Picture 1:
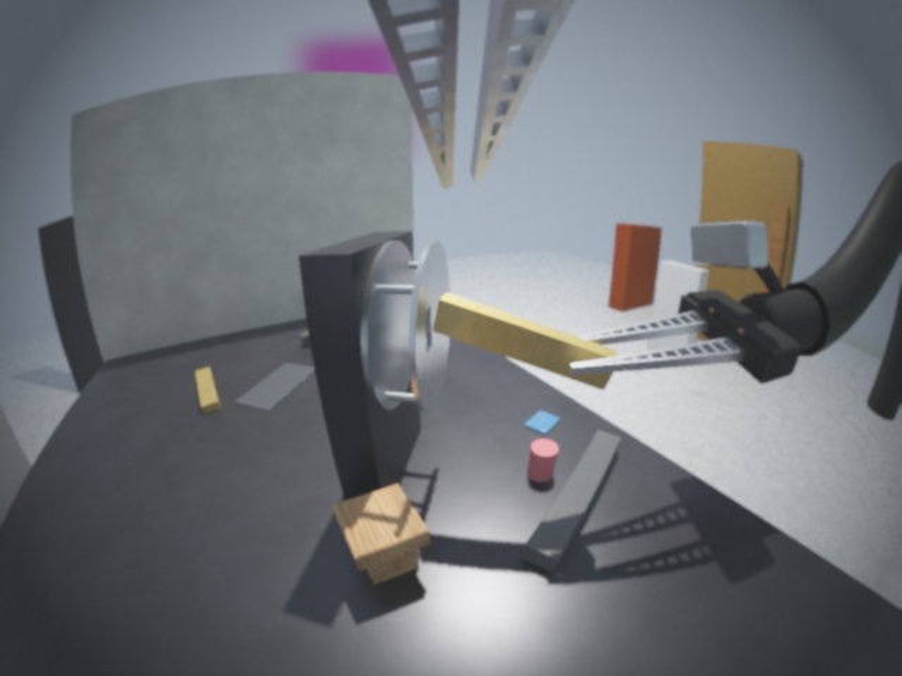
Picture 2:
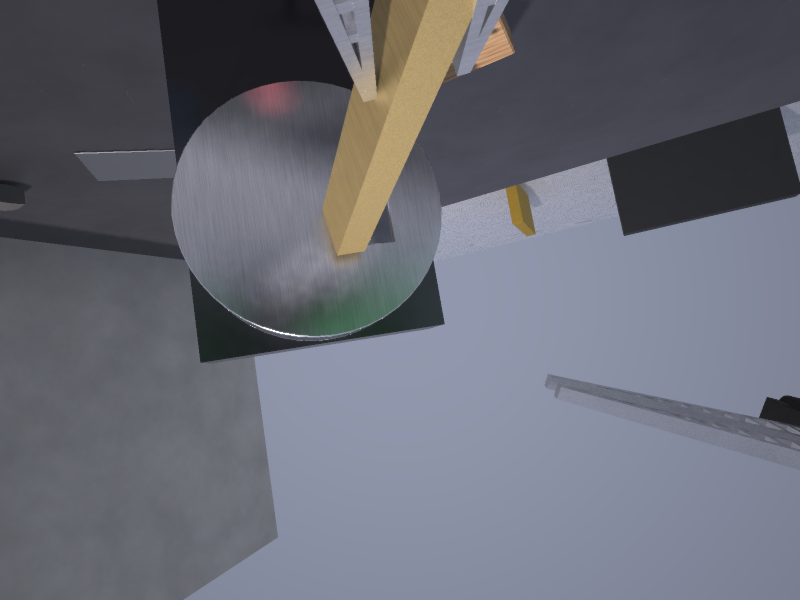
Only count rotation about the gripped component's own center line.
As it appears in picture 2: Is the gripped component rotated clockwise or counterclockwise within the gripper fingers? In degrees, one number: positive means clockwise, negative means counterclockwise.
-4
